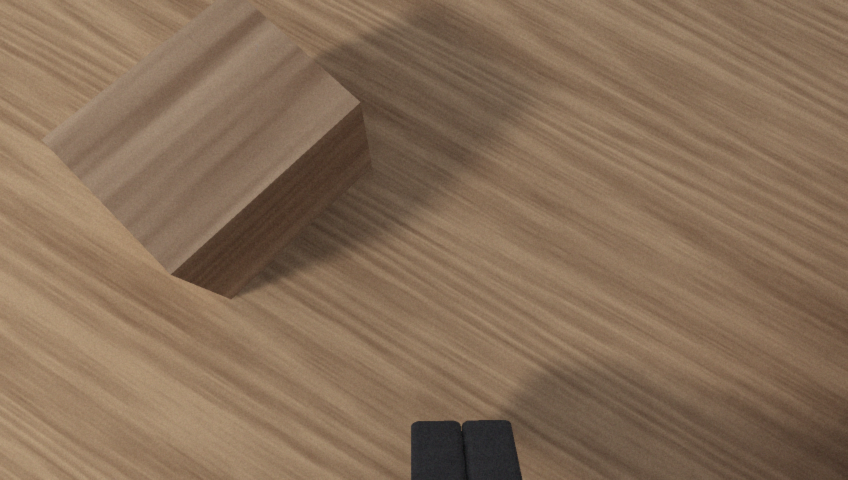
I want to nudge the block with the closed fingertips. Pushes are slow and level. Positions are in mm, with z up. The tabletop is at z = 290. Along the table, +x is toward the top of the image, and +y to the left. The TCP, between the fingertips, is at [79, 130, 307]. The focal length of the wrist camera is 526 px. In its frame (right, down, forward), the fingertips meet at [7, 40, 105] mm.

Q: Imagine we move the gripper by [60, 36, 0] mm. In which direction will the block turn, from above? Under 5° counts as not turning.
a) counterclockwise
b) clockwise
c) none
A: a

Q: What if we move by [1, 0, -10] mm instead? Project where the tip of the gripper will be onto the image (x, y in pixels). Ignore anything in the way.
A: [455, 432]

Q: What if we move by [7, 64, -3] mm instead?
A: [150, 405]
